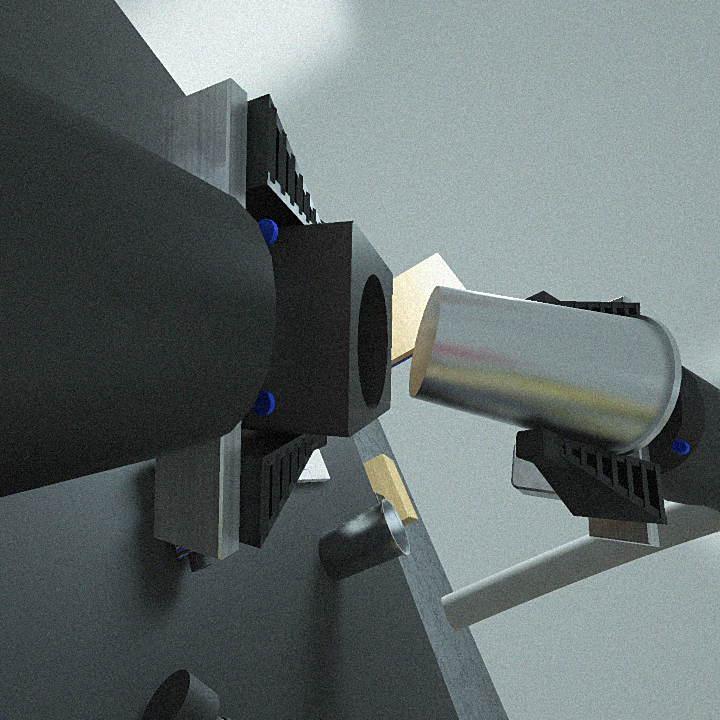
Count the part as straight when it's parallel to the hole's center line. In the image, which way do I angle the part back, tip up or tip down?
Tip down
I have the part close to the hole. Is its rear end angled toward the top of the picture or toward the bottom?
Bottom
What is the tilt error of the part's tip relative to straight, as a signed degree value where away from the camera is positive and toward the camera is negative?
-15°
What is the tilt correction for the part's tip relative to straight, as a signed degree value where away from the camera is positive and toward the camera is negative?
+15°
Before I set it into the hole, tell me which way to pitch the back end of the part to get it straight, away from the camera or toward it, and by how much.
Toward the camera by 15°
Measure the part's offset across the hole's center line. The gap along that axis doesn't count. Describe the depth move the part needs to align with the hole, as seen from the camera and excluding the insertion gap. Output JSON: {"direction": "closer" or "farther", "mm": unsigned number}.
{"direction": "closer", "mm": 14.1}
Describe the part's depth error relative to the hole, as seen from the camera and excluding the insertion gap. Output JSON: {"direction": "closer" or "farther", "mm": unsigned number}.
{"direction": "farther", "mm": 14.1}
